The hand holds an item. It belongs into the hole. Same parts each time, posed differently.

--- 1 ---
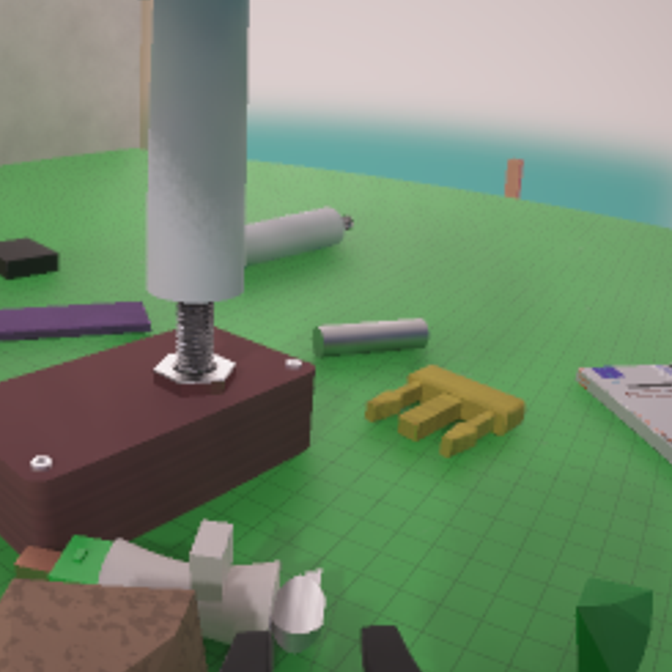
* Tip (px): (194, 365)

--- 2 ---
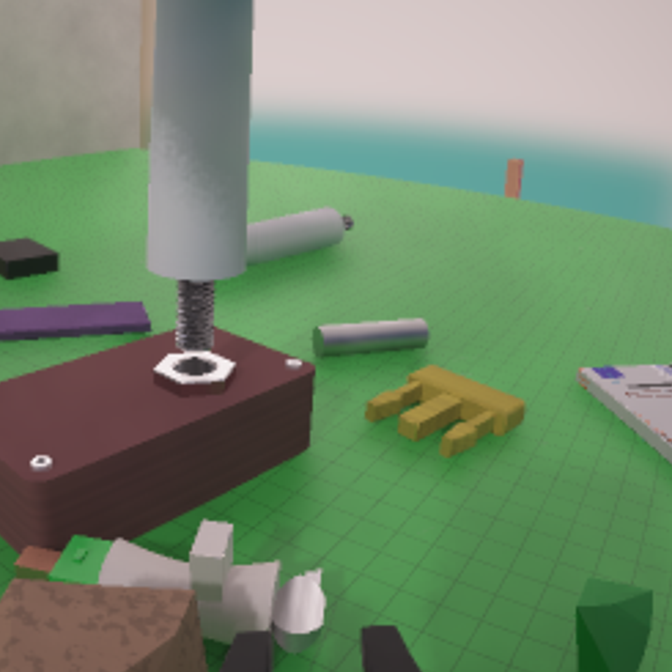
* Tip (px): (194, 346)

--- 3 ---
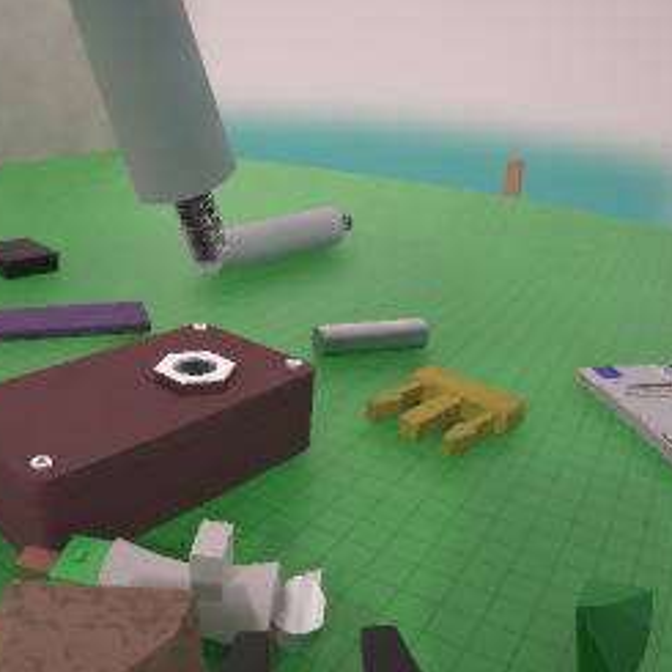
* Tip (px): (211, 254)
